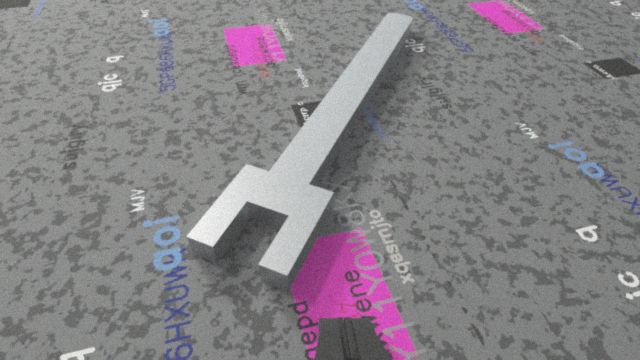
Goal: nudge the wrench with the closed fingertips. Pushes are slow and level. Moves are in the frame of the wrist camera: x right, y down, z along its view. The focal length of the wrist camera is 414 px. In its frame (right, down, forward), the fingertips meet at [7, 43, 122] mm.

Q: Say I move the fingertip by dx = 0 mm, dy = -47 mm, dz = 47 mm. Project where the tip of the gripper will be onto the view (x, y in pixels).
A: [337, 170]

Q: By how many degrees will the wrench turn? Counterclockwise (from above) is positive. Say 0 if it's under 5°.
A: 0

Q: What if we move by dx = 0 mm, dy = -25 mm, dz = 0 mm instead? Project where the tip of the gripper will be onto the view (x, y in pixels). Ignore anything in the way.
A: [343, 239]

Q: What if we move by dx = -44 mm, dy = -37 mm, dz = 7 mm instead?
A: [199, 199]
